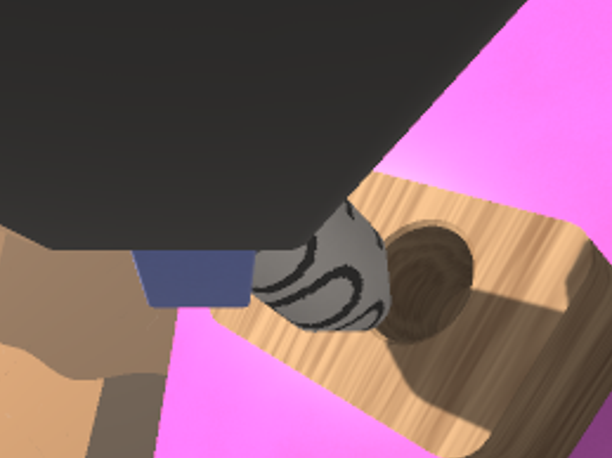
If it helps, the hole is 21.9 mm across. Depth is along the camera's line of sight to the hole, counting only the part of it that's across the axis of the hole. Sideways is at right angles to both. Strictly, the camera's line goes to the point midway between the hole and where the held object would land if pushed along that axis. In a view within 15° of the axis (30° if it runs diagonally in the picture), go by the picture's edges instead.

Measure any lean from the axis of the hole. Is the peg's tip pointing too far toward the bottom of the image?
Yes

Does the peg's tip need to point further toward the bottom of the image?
No

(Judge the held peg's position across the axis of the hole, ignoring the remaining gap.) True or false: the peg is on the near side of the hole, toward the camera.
False
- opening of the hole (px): [413, 282]
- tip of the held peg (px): [367, 308]
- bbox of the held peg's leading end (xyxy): [345, 285, 390, 332]
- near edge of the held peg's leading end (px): [384, 318]
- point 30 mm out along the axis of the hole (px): [316, 220]

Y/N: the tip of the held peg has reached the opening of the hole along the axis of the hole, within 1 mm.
no
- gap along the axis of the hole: 6.2 mm
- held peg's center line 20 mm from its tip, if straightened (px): [300, 273]
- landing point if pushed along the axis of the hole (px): [385, 317]
